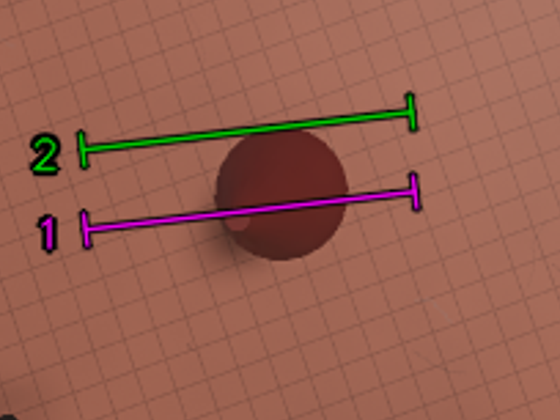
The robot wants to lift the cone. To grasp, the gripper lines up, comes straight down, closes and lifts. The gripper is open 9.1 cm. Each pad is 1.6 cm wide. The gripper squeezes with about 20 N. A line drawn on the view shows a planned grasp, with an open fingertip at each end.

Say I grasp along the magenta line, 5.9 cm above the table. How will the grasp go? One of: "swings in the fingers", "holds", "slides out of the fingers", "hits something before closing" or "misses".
holds
